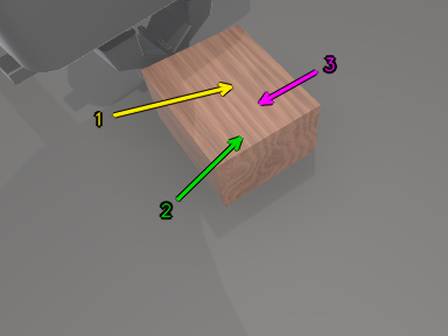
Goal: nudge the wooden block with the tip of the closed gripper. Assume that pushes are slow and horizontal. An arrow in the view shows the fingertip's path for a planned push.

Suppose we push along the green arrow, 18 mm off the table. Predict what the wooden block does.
It slides, and turns counterclockwise by about 25° (seen from above).
